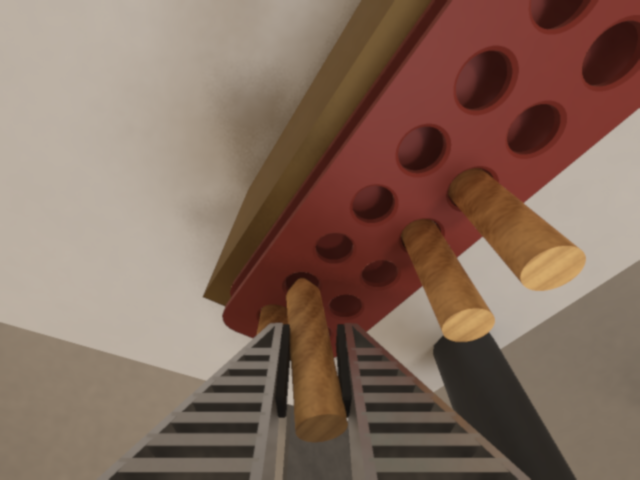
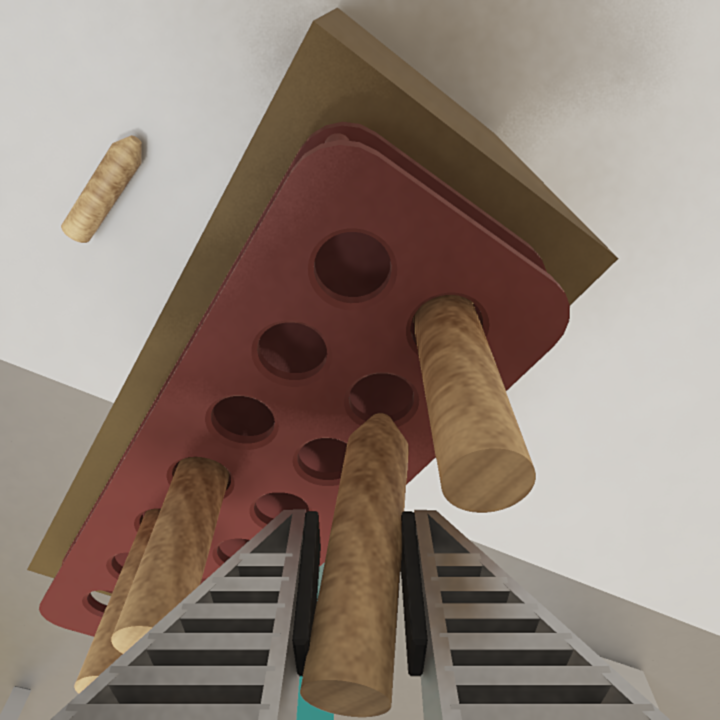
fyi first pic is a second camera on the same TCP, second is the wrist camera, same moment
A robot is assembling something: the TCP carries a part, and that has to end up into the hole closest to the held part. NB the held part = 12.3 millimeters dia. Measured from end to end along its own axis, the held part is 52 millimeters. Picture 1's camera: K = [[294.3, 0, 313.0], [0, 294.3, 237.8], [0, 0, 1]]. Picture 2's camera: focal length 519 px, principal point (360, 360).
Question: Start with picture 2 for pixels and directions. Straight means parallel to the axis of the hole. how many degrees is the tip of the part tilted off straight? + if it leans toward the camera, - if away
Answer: +3°

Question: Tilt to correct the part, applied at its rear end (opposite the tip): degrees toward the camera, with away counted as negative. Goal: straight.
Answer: 3°

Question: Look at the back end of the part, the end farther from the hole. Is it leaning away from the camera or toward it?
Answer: Away

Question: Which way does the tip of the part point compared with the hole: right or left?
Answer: Right

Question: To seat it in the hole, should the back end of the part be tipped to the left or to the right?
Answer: right

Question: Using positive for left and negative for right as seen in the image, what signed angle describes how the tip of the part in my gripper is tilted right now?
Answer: -7°

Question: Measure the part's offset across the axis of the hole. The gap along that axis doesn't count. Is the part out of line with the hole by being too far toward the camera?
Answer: No
